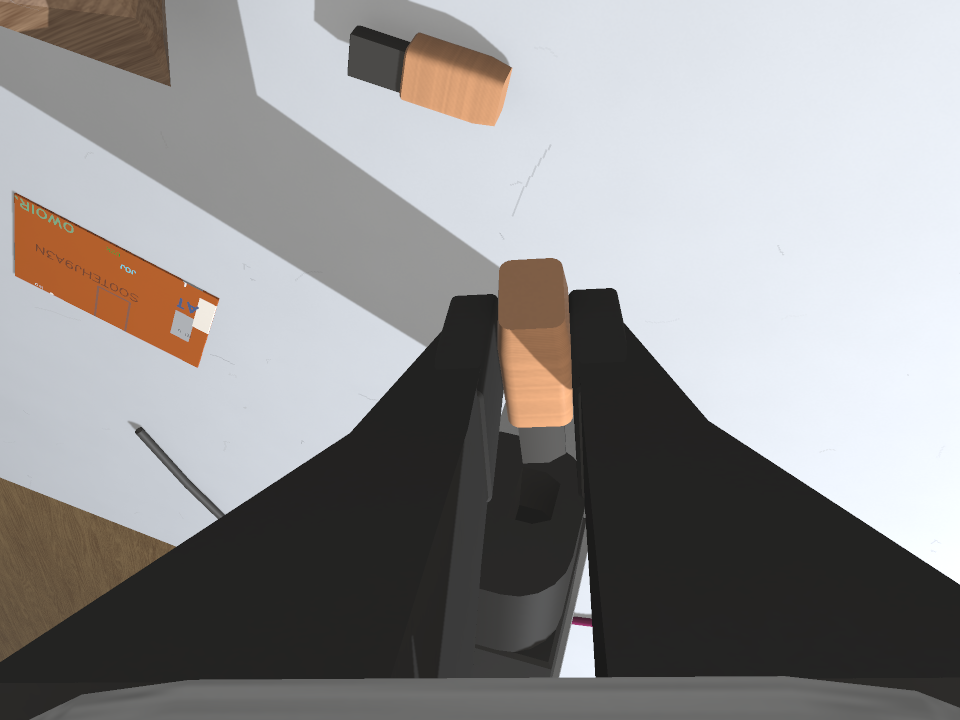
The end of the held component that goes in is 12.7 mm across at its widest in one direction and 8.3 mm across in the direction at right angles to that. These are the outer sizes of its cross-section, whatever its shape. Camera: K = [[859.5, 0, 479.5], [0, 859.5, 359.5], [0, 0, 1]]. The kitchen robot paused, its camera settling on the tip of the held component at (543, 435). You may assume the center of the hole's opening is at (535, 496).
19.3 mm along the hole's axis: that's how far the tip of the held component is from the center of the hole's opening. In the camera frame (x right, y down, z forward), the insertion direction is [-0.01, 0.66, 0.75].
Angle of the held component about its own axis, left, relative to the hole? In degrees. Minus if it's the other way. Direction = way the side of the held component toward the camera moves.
-14

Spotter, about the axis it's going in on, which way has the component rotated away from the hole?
Counterclockwise

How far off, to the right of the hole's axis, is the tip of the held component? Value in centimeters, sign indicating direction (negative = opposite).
+0.03

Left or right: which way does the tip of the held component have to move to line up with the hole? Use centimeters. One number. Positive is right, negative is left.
-0.03

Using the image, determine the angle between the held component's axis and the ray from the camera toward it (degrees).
31

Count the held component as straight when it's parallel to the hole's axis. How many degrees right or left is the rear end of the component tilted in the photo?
6° left.

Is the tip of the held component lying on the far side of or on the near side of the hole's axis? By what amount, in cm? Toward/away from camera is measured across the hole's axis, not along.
0.21 cm to the far side

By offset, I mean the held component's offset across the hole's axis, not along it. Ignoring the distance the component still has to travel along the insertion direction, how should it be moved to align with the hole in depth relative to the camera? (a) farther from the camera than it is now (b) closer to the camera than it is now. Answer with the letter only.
b

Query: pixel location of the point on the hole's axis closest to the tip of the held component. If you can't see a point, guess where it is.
(541, 443)

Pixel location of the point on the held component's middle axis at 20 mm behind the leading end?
(538, 377)

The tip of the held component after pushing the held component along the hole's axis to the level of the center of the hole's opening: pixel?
(537, 488)

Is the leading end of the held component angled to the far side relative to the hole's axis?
Yes

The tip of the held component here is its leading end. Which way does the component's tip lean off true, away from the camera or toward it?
Away

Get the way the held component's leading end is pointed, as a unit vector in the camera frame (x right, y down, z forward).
[0.11, 0.59, 0.80]

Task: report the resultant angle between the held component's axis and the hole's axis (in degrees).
8
